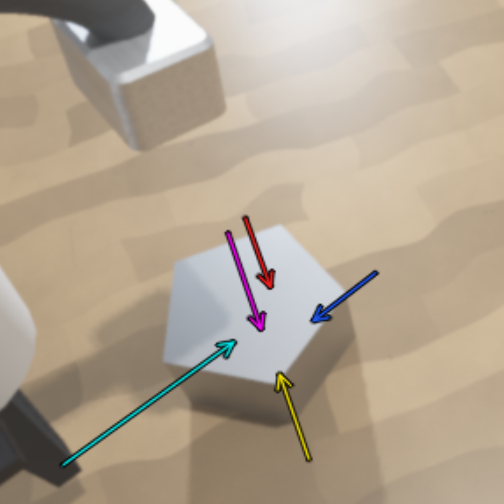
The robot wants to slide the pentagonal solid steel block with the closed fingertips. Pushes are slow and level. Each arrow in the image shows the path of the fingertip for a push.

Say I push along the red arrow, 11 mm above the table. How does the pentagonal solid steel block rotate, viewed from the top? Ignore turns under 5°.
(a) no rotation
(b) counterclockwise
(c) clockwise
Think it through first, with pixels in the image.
The push goes from [245, 218] to [270, 286].
In the image, it goes mostly down.
The center of mass is at [258, 324]. Projected to the push's height, it's at [261, 332].
The push's line passes right of the center of mass.
Pushing down, right of the center of mass, turns it clockwise.
Answer: c
